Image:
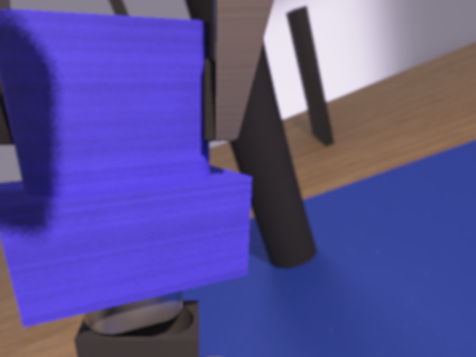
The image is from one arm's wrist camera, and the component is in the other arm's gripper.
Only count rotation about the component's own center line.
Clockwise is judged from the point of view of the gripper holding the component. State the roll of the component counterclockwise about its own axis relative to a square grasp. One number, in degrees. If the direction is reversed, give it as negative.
+27
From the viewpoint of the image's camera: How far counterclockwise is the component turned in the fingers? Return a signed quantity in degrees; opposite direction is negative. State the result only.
+27
